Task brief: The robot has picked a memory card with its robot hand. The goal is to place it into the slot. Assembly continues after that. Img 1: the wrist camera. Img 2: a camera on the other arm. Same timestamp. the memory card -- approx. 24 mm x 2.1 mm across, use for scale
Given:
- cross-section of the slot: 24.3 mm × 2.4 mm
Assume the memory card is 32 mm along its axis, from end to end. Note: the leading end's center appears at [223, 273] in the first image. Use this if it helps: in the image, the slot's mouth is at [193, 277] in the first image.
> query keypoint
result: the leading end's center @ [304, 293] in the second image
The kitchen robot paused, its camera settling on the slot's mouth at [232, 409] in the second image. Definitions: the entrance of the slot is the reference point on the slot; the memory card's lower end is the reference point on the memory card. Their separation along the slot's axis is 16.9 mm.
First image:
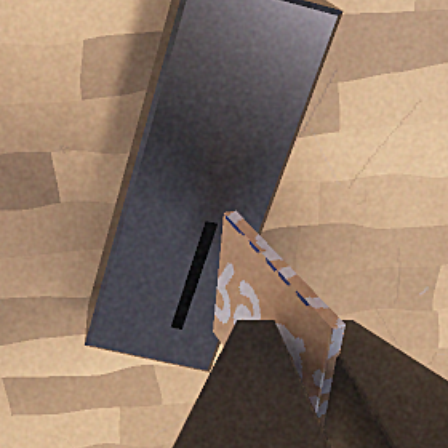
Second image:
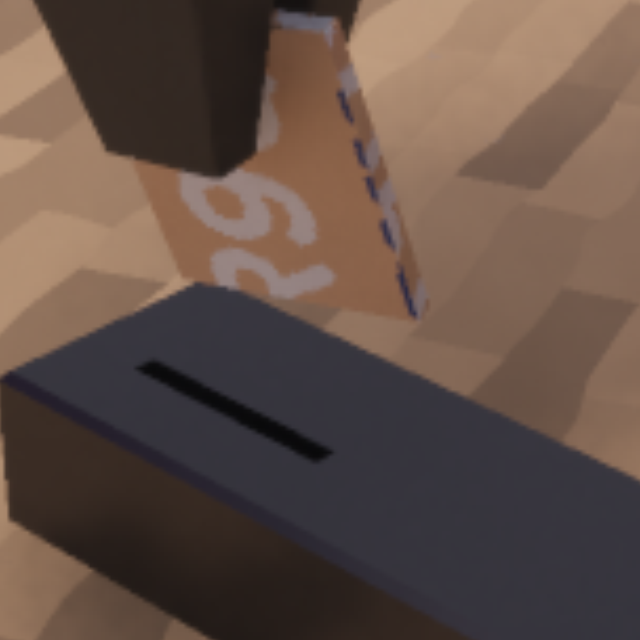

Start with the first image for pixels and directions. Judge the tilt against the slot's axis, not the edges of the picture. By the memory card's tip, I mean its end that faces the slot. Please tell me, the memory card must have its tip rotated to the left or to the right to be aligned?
To the right.
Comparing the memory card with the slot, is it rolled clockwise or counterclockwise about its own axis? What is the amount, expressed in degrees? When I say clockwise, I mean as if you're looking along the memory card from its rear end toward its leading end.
Counterclockwise, 14°
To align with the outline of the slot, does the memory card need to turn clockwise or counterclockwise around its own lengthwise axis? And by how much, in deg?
Clockwise, 14°
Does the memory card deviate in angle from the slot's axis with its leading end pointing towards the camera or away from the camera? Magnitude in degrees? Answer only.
Towards, 10°
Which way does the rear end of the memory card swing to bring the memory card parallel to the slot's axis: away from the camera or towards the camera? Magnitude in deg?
Towards, 10°
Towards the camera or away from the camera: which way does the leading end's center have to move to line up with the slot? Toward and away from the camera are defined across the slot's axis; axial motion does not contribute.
Away
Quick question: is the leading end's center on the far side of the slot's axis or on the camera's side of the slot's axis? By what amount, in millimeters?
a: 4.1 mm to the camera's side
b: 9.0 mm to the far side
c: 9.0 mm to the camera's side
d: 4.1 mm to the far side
c
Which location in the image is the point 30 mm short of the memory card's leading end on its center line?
[317, 388]
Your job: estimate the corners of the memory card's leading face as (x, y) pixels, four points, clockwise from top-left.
[223, 212], [235, 210], [223, 328], [212, 330]
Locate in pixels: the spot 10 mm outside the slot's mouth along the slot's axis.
[197, 303]
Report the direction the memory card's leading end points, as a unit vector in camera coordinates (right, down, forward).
[-0.33, -0.49, 0.81]
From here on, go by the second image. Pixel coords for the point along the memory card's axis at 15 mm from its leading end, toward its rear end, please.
[257, 168]
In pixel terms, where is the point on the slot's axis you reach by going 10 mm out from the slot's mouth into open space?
[229, 317]
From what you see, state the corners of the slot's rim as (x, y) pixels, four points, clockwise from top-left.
[134, 368], [153, 359], [335, 451], [316, 463]
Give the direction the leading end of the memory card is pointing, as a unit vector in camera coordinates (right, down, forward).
[0.12, 0.74, 0.66]
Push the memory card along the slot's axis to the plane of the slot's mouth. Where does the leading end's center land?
[306, 454]
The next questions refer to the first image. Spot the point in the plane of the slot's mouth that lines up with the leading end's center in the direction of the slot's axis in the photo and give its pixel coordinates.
[213, 231]
